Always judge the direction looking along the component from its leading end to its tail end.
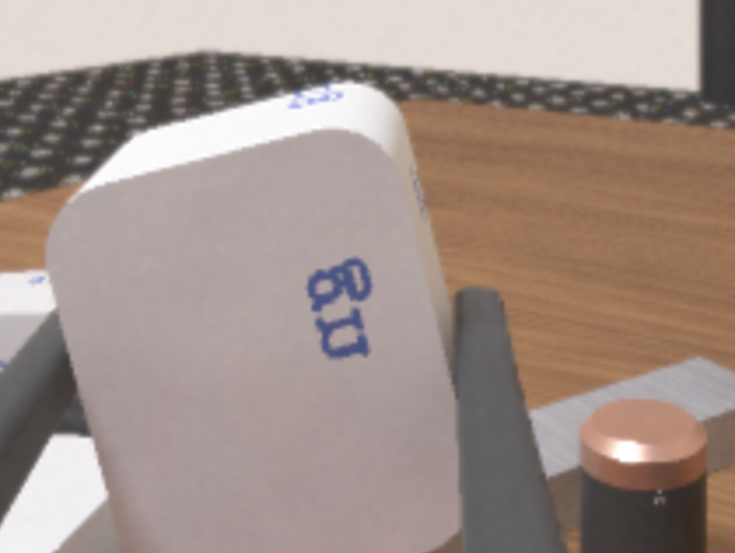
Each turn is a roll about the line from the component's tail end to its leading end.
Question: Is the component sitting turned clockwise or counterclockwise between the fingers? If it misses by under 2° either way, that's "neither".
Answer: Clockwise

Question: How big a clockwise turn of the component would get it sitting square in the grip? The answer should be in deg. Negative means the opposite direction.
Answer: -14
